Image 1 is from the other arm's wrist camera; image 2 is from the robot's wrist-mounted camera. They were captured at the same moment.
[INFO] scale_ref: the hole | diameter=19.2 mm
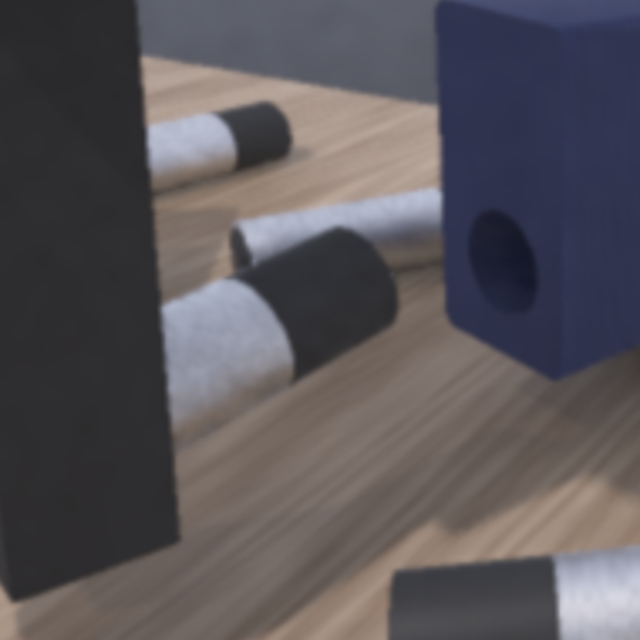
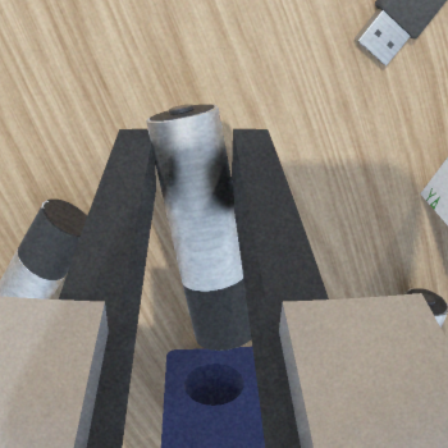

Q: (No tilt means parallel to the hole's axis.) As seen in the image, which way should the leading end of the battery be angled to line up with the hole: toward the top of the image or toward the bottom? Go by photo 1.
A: bottom

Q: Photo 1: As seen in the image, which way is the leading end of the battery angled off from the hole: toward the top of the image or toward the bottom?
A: top

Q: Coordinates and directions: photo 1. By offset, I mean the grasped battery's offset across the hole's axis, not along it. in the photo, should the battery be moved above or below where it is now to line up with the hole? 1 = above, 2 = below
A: 2

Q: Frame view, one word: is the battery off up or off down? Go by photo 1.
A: up

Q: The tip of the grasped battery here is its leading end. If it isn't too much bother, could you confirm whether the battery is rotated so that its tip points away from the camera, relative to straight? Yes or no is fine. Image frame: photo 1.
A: Yes

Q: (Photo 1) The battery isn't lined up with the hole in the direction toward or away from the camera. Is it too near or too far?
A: Too far

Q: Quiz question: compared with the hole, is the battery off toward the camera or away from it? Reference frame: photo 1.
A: Away from it

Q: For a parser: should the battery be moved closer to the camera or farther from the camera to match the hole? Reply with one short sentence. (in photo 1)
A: It should be moved closer to the camera.
